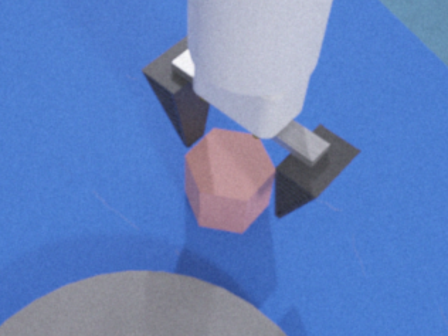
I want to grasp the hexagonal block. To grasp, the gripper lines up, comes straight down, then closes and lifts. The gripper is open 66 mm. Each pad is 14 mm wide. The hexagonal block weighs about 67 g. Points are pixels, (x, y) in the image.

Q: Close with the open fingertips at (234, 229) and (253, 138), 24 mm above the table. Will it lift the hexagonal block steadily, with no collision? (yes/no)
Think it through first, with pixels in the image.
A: Way in: clear.
The fingers overlap it by 16 mm from their tips.
Width at the pads: 46 mm
Once gripped, the pads press on it head-on.
Weight: about 67 g
Center of mass: (228, 180), 11 mm horizontally from the middle of where it's gripped
The pads can hold that.
Answer: yes
